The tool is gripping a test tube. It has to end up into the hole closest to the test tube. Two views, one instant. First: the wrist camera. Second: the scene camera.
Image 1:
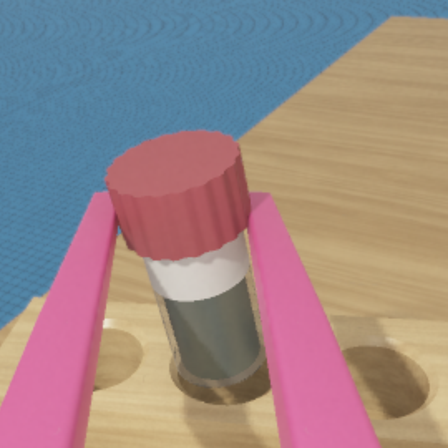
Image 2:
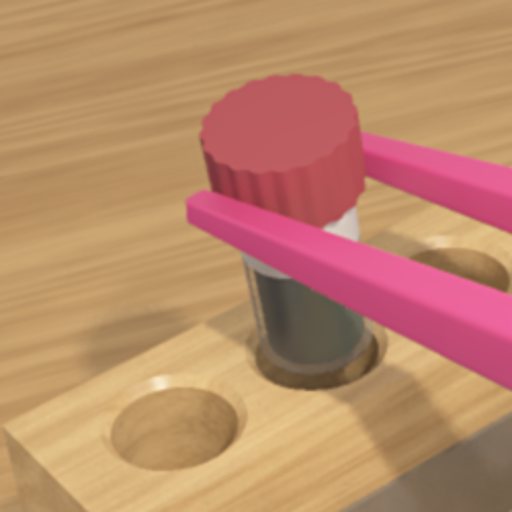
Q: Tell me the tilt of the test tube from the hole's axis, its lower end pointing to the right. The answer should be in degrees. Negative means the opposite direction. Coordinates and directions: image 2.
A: +4

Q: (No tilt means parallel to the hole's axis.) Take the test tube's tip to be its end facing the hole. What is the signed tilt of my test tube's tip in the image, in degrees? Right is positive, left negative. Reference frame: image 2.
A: 4°

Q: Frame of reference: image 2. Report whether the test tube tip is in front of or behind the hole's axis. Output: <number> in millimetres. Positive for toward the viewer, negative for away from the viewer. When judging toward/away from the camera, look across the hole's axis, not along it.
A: +2.0

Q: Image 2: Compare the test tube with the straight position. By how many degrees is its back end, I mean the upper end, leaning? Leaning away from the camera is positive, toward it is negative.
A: -6°

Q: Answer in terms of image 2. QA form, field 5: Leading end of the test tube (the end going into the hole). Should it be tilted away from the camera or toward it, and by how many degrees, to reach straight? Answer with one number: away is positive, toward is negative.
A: -6°
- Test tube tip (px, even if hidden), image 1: x=221, y=356
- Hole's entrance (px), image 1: x=227, y=362
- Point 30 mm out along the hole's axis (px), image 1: x=219, y=260
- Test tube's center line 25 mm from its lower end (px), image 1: x=200, y=273
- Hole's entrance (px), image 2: x=316, y=344
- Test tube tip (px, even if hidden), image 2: x=317, y=336
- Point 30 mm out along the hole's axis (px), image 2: x=305, y=220
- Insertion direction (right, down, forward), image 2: [0.12, 0.77, 0.63]
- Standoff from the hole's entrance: 3.6 mm
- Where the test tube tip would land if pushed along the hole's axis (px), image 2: x=318, y=350
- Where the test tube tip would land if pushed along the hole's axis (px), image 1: x=222, y=367
